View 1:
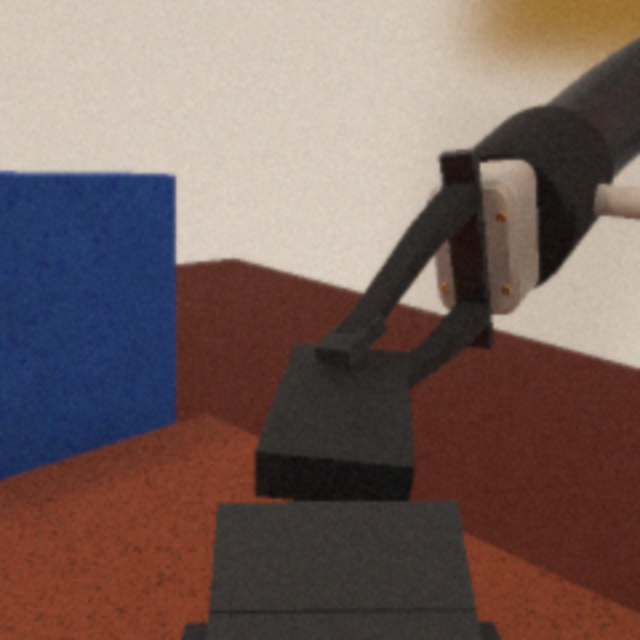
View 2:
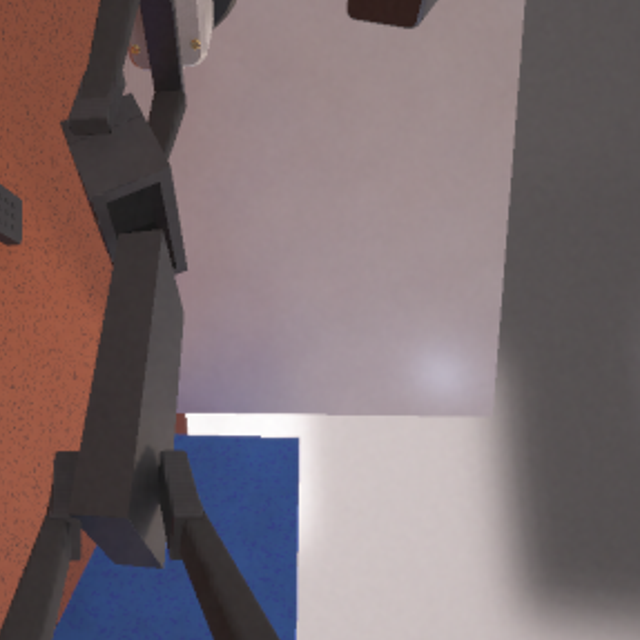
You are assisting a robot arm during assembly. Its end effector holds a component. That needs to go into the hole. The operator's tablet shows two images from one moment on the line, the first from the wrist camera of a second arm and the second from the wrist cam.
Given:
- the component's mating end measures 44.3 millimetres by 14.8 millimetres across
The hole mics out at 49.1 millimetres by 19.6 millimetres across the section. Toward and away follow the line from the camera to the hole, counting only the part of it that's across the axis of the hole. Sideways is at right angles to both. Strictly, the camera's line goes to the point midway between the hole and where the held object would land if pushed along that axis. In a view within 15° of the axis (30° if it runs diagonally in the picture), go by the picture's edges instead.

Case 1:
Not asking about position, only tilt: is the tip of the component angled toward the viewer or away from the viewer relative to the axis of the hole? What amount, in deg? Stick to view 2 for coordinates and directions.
away, 10°
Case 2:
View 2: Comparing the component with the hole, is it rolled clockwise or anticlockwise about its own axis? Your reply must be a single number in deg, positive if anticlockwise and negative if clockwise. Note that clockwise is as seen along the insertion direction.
+2
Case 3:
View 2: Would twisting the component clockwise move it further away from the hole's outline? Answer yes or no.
No
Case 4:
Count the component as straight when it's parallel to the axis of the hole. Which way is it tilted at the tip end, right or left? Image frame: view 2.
right
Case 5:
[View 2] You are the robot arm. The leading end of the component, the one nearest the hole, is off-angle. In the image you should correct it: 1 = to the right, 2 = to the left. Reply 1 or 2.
2
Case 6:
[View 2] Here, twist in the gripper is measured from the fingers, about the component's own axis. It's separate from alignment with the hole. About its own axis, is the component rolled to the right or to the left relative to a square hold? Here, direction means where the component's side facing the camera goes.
left
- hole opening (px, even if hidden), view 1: x=334, y=532
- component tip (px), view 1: x=332, y=482
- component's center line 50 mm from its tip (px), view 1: x=342, y=410
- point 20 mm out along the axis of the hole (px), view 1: x=332, y=472
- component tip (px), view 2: x=153, y=276
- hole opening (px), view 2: x=144, y=238
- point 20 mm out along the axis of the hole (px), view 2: x=161, y=277
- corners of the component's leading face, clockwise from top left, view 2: x=118, y=234, x=162, y=229, x=184, y=313, x=146, y=315
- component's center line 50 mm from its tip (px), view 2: x=138, y=396
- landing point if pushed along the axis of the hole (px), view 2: x=138, y=241
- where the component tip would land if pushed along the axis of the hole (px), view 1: x=334, y=537
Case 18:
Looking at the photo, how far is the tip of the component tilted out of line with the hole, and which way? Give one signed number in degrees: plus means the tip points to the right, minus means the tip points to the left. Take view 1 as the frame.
-5°
